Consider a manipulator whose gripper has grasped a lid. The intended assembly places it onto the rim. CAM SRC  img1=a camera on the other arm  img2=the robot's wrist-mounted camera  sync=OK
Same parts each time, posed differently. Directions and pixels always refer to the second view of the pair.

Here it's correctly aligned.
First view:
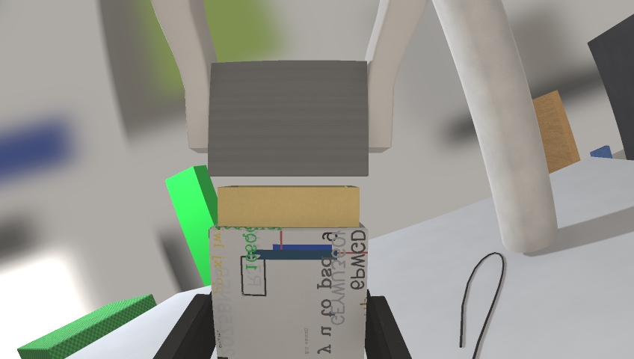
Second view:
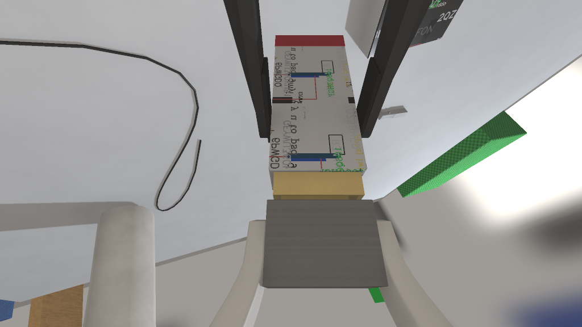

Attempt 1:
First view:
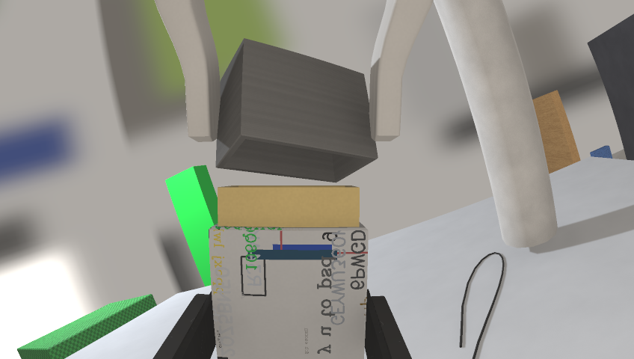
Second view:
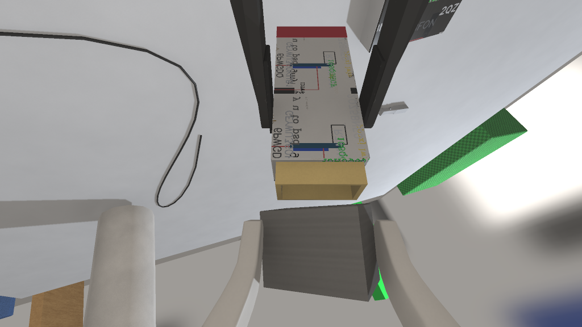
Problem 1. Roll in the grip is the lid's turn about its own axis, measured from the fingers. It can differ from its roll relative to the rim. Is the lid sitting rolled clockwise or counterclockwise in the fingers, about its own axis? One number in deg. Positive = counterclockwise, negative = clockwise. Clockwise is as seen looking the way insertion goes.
30
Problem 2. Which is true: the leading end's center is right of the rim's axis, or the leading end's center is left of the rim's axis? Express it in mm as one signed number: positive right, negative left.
-2.1
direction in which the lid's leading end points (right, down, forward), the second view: [-0.07, -0.99, 0.15]
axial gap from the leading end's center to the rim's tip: 6.6 mm

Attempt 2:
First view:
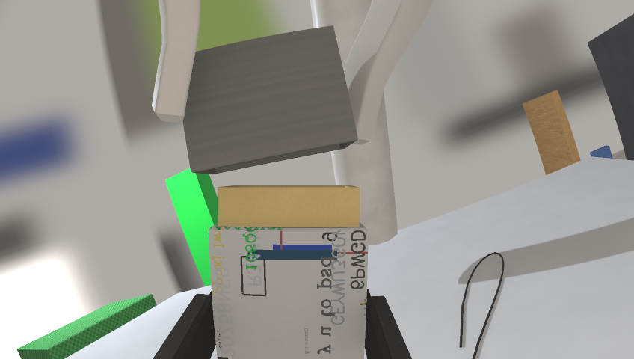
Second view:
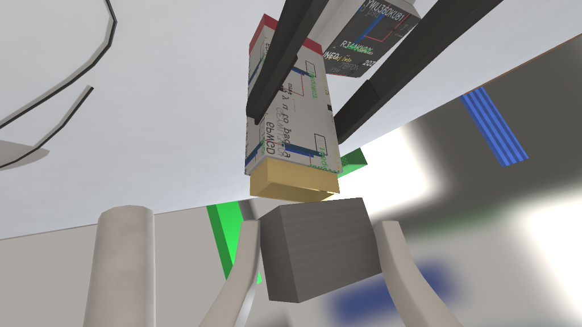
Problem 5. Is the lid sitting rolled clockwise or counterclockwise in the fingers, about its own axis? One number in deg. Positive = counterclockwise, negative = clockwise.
-29
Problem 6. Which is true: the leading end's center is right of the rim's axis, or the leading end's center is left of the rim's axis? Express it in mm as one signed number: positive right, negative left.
5.8
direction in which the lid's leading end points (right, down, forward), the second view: [-0.21, -0.91, 0.35]
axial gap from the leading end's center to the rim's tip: 7.6 mm

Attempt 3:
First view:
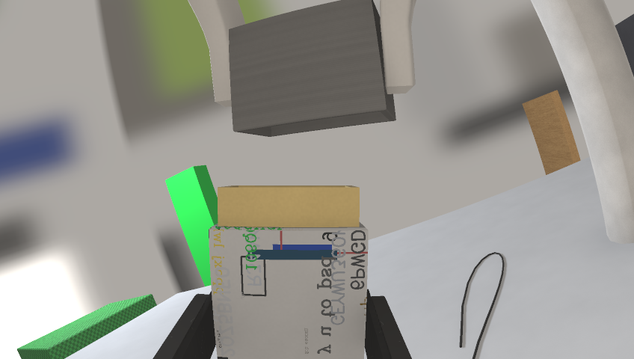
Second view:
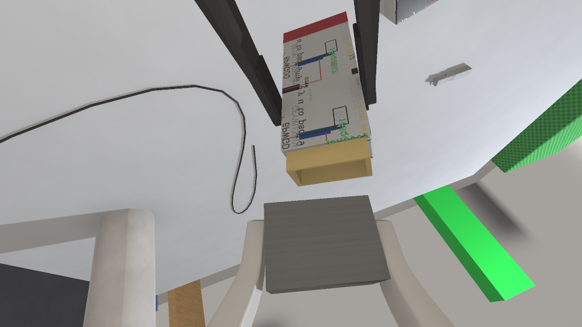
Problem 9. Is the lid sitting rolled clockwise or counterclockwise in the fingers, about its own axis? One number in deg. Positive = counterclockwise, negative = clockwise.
0
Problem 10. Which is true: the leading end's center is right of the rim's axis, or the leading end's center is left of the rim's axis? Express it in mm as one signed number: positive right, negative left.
-8.4
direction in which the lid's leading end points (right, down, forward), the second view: [-0.08, -0.85, 0.52]
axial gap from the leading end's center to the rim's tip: 17.3 mm

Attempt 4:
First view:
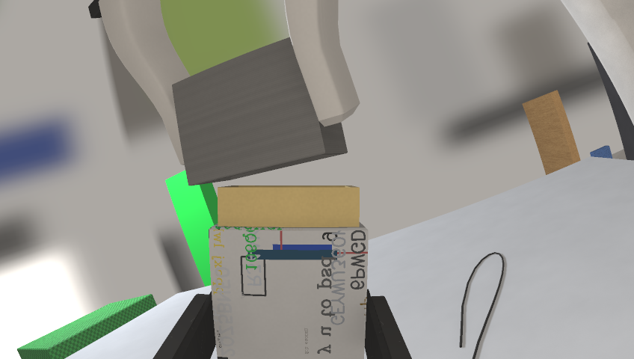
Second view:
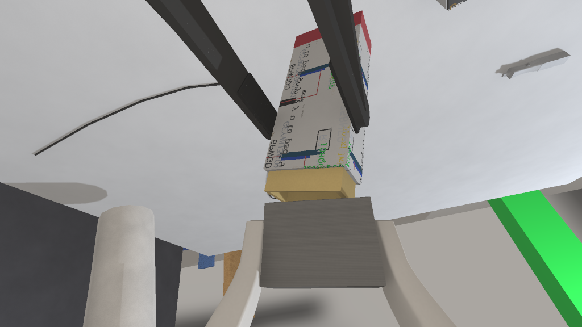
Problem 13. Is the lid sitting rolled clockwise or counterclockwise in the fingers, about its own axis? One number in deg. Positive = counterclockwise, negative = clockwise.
9
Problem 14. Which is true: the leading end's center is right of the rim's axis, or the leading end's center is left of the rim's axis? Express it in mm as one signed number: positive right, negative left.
5.0
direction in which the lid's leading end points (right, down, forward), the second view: [0.00, -0.87, 0.49]
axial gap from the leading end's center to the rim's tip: 4.9 mm

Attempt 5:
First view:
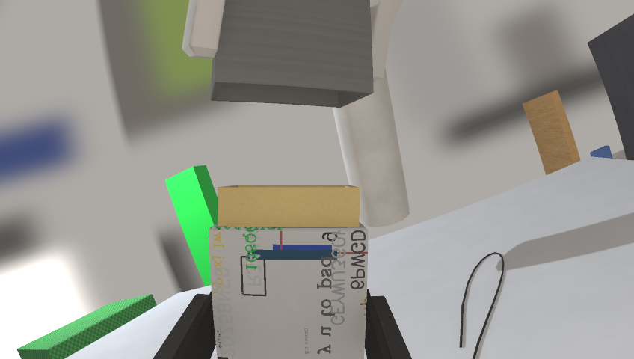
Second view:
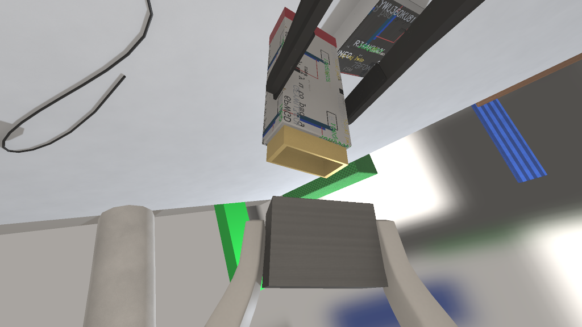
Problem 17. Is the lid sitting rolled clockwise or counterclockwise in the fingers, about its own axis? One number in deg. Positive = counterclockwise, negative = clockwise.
-12
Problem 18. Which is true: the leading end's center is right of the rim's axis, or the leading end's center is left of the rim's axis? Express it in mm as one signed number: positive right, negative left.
3.1
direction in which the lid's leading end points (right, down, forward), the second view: [0.00, -0.87, 0.49]
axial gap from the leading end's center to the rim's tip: 25.2 mm
